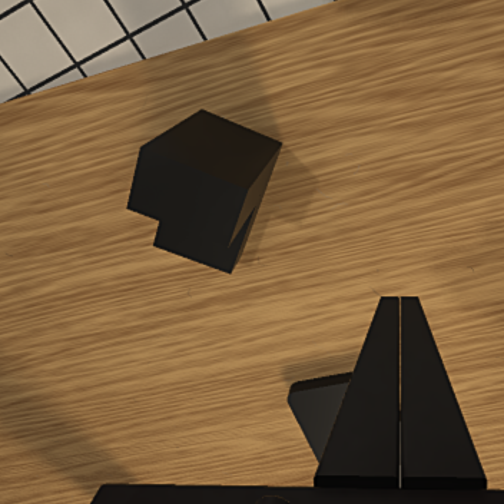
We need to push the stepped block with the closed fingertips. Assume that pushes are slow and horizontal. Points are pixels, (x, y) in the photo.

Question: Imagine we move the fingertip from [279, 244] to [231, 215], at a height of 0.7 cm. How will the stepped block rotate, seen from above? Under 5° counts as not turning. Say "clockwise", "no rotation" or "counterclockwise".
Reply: clockwise
